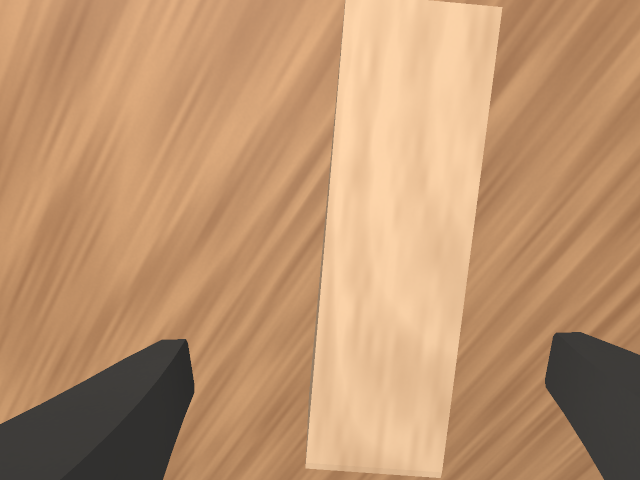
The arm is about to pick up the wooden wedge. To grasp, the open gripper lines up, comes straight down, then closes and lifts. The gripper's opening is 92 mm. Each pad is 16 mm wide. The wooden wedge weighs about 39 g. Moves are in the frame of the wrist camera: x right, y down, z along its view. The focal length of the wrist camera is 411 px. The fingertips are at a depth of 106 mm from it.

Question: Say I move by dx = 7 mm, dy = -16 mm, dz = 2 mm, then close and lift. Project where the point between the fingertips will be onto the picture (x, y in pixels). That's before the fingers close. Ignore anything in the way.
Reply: (392, 300)

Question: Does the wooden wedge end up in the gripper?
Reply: Yes.
